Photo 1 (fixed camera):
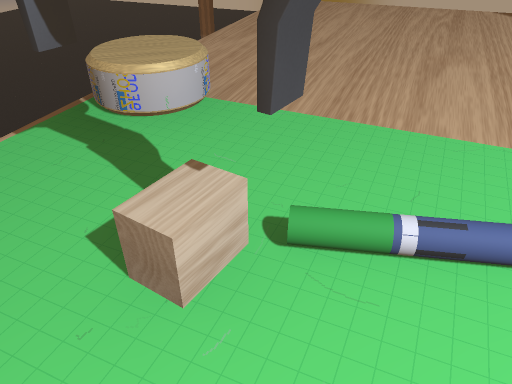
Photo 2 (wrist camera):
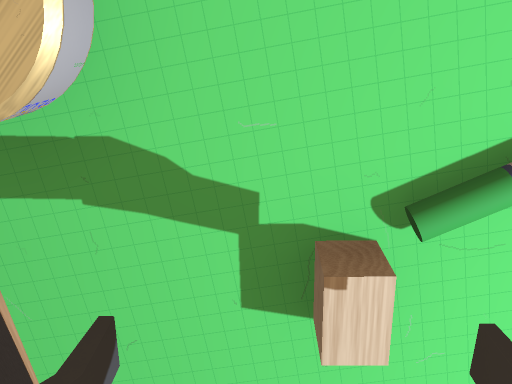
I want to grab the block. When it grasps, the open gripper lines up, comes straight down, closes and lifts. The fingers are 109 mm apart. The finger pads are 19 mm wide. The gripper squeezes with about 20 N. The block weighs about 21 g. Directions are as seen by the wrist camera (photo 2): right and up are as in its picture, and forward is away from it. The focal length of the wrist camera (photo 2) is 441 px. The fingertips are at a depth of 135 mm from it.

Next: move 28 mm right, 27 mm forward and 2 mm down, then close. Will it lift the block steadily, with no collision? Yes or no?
No
